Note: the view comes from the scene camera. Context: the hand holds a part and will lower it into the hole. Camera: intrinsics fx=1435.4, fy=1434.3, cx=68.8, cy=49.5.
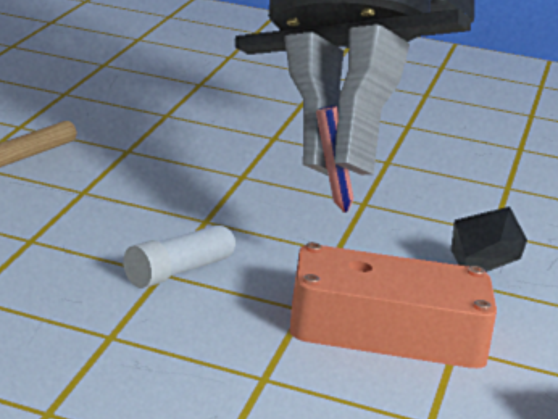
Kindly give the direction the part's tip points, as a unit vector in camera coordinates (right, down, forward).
[0.20, 0.97, 0.10]
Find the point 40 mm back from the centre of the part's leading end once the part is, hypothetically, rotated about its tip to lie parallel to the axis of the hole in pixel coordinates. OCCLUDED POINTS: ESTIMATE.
[359, 118]
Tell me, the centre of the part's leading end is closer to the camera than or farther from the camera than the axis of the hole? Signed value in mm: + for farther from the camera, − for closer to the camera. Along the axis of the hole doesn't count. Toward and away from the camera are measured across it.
+25.4
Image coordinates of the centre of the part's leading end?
[345, 211]
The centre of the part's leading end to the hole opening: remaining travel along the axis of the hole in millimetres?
10.6 mm
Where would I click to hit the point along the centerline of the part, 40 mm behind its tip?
[327, 114]
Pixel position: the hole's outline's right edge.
[372, 268]
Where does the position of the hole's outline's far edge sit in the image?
[361, 261]
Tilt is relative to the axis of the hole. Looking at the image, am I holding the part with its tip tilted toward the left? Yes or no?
No
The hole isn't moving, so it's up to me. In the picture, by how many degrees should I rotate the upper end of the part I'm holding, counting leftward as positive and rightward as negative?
-18°
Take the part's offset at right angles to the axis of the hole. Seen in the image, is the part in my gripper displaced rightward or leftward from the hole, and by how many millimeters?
Leftward, 8.7 mm
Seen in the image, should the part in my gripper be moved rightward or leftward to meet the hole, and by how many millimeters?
Rightward, 8.7 mm
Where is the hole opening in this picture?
[360, 266]
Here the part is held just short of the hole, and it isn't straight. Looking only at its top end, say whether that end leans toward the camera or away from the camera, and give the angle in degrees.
Away from the camera, 8°
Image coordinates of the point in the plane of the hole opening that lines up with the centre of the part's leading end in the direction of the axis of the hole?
[342, 235]
